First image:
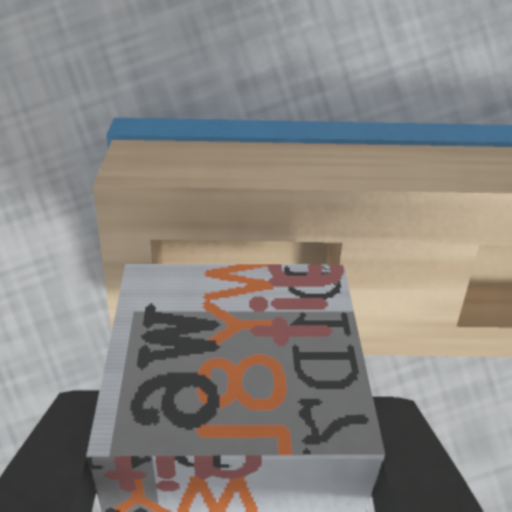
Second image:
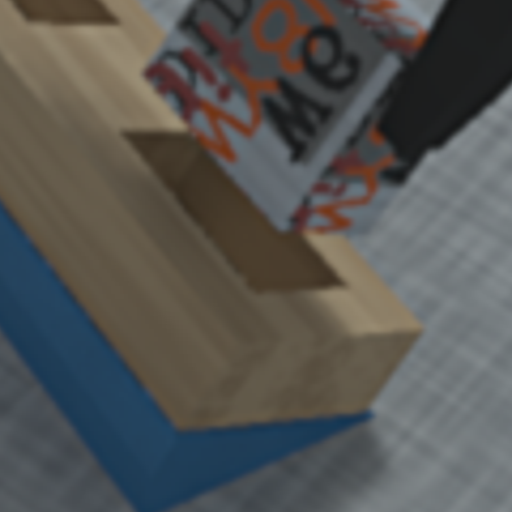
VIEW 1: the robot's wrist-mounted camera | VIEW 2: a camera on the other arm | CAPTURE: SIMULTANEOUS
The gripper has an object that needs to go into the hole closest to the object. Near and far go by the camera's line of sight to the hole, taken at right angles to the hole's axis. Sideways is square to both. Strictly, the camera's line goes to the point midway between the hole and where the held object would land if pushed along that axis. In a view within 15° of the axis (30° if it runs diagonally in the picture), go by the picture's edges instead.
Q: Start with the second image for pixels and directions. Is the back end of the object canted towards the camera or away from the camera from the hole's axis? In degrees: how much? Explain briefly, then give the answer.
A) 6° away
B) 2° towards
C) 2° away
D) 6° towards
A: Leading end at [250, 156]
20 mm back along its center line: [355, 9]
If it were straight, that would be at [345, 10]
The difference has a component of 7.8 px away from the camera
At about 3.95 px/mm, that's 7.8 / 3.95 = 2.0 mm
Its back end leans asin(2.0 / 20) = 6° that way, so its leading end points towards the camera
Answer: A
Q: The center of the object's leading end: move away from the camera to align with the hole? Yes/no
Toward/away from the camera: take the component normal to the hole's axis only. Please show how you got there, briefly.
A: The second image: leading end at [250, 156], hole at [232, 208]
The first image: leading end at [234, 304], hole at [245, 284]
Let g be the gap along the axis, d the offset away from the second image's camera, and s the offset to the right in the second image
s ≈ -1.4 mm
In the second image it looks 5.7 mm out along the axis: 0.88 g + 0.47 d = 5.7
In the first image it looks -1.3 mm across the axis (right is positive): 0.53 d - 0.85 s = -1.3
Solving: g = 9.0 mm, d = -4.7 mm
Answer: Yes
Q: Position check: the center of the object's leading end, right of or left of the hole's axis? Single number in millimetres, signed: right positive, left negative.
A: -1.4
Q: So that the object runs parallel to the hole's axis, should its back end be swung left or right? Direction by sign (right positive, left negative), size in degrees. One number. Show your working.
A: Leading end at [250, 156]
20 mm back along its center line: [355, 9]
If it were straight, that would be at [345, 10]
The difference has a component of 8.3 px right
At about 9.98 px/mm, that's 8.3 / 9.98 = 0.8 mm
Its back end leans asin(0.8 / 20) = 2° that way, so its leading end points left
Answer: -2
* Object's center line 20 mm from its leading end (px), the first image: [235, 472]
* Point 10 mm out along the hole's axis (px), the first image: [245, 339]
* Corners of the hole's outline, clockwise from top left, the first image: [150, 239], [342, 242], [331, 325], [156, 322]
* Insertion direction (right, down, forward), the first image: [0.00, -0.50, 0.86]
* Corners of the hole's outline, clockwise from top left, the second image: [118, 130], [212, 129], [349, 287], [253, 293]
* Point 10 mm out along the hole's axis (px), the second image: [277, 139]
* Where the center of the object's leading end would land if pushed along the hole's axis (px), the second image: [210, 218]
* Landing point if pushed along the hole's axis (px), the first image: [235, 257]
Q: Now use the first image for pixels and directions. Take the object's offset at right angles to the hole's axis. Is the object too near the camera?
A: Yes
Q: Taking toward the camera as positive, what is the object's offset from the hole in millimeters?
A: 4.7 mm
